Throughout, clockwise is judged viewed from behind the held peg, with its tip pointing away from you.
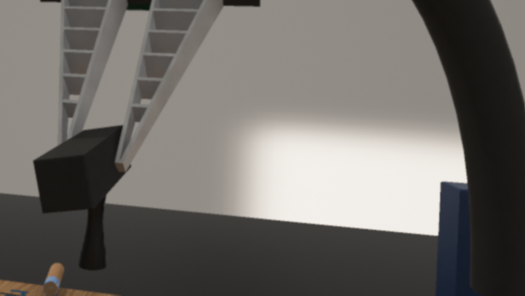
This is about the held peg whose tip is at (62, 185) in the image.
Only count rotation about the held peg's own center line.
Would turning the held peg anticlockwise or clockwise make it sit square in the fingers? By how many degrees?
Anticlockwise, 11°
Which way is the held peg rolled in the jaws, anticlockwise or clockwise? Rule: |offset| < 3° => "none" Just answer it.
Clockwise
